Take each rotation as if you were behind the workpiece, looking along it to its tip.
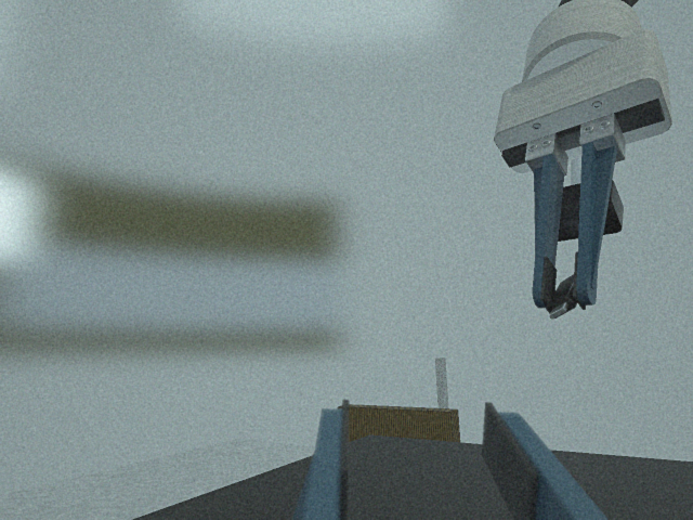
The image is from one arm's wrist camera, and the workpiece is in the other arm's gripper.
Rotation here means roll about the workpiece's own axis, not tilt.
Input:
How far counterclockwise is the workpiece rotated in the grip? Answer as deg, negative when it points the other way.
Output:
-26
